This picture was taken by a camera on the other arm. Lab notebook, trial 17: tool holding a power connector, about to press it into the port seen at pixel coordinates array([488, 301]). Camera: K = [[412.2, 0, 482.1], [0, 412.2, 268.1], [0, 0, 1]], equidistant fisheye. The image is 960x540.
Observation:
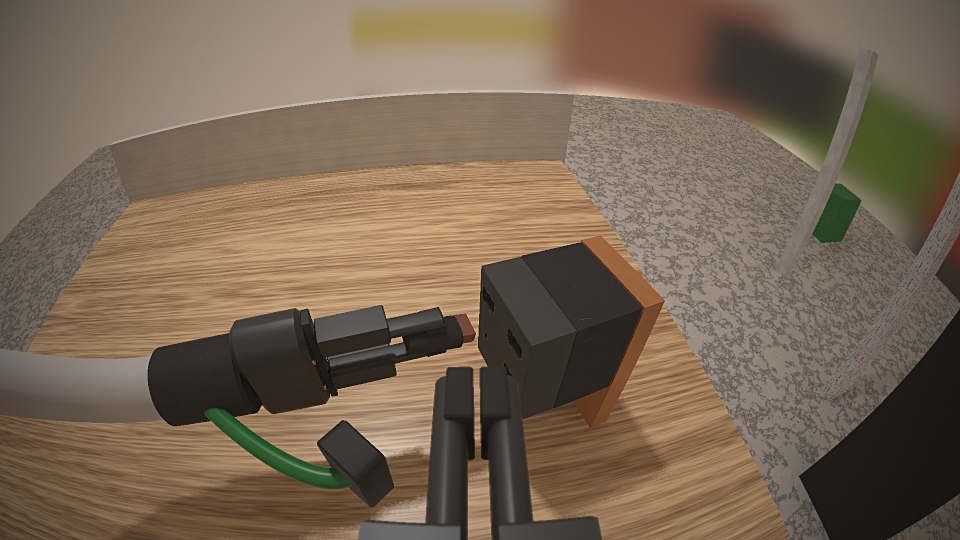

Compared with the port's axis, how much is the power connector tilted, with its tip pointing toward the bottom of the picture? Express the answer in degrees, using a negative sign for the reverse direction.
6

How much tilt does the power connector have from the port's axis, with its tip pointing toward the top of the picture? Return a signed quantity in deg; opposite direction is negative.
-6

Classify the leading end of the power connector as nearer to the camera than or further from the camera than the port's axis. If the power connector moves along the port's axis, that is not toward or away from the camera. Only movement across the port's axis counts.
Further

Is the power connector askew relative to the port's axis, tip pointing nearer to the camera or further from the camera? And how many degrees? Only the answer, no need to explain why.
9° further

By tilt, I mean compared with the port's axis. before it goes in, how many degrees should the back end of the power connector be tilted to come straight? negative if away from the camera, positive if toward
-9°

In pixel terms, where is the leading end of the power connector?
(469, 329)

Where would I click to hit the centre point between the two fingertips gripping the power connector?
(442, 330)

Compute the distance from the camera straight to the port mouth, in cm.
31.5 cm

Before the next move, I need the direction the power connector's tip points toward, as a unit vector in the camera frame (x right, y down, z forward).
[0.89, -0.08, 0.44]

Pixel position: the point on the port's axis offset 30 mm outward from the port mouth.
(450, 310)

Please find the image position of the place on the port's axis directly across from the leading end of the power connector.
(468, 306)

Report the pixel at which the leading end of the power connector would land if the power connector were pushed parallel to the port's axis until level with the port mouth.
(487, 324)

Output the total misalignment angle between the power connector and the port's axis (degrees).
11
